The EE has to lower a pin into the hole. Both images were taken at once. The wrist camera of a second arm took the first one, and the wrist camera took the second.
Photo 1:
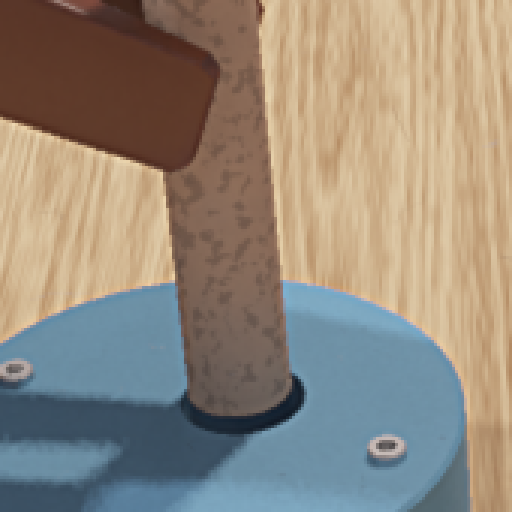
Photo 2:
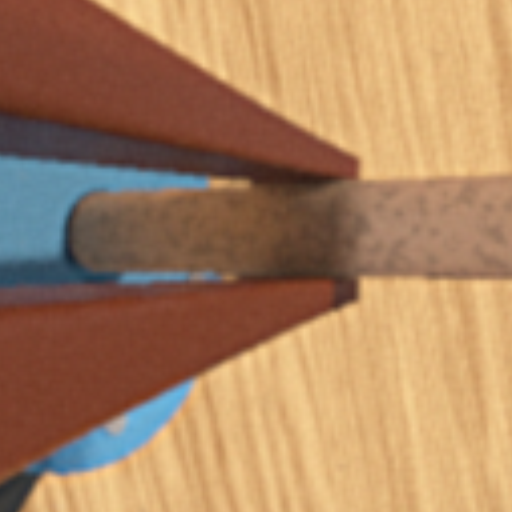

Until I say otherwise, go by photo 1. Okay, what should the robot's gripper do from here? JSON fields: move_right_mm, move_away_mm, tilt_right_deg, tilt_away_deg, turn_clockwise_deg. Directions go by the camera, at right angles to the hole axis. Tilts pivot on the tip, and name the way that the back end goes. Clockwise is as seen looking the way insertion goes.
{"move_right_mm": 0.3, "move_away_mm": -1.2, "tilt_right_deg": 0, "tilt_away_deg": 0, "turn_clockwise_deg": 0}
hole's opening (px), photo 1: (243, 398)
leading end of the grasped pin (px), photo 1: (239, 386)
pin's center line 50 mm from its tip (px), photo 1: (202, 32)
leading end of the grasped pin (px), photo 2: (101, 232)
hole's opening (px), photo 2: (100, 238)
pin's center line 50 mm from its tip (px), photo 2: (337, 229)
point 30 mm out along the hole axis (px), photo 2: (230, 237)
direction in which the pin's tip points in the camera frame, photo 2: [-0.79, 0.00, 0.61]
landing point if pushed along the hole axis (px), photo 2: (97, 232)
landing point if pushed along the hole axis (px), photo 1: (240, 393)
